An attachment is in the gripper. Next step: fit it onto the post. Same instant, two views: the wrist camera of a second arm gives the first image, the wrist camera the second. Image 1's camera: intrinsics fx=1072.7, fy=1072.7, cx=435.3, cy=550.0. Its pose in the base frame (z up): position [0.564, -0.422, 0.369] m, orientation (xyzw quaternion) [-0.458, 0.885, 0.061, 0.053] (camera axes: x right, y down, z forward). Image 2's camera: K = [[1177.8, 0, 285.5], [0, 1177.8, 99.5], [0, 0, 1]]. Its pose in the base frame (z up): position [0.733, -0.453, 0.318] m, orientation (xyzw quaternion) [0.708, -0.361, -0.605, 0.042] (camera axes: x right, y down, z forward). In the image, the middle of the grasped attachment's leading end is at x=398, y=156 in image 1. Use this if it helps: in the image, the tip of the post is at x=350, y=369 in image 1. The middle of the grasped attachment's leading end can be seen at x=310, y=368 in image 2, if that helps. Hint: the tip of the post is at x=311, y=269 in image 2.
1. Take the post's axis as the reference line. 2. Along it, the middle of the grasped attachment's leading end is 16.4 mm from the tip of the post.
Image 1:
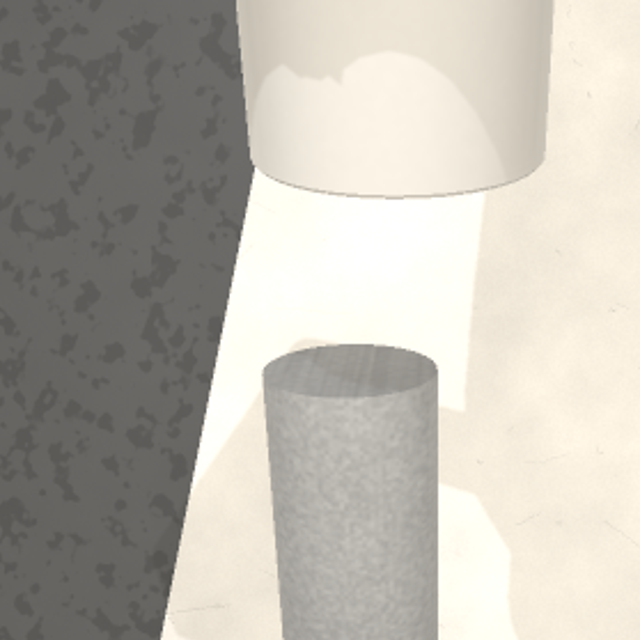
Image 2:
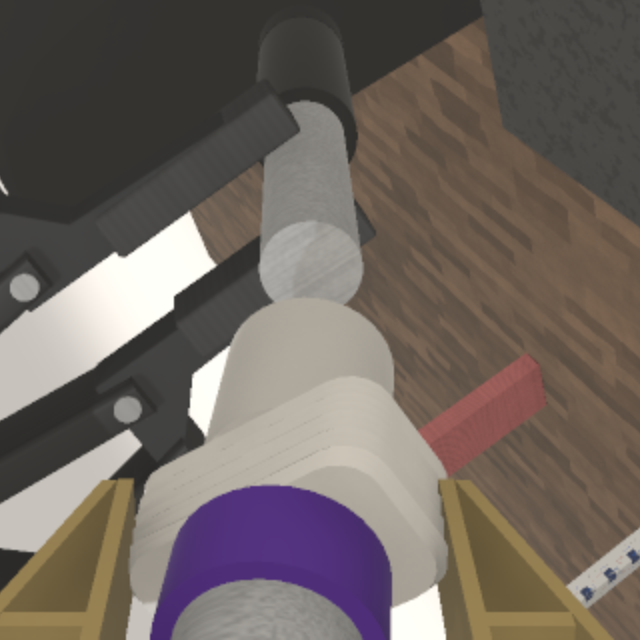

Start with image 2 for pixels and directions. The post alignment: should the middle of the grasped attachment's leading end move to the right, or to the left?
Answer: right

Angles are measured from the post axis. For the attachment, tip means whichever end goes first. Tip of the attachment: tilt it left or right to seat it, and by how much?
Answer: Left by 6.1°

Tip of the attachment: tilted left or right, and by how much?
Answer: Right by 6.1°

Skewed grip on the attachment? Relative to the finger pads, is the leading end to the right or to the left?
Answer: right

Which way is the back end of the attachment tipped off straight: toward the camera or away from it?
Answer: The back end is tipped away from the camera.

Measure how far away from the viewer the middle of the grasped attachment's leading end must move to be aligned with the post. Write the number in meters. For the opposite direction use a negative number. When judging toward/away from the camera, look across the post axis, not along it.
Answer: -0.0054
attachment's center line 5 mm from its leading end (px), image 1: x=397, y=79
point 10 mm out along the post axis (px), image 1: x=345, y=240
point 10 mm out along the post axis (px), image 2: x=312, y=303
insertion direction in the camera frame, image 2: [0.00, -0.30, 0.95]
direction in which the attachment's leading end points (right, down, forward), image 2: [0.10, -0.37, 0.92]
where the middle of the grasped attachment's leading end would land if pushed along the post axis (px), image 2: x=307, y=305
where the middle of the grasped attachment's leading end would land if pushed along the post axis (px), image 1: x=402, y=383
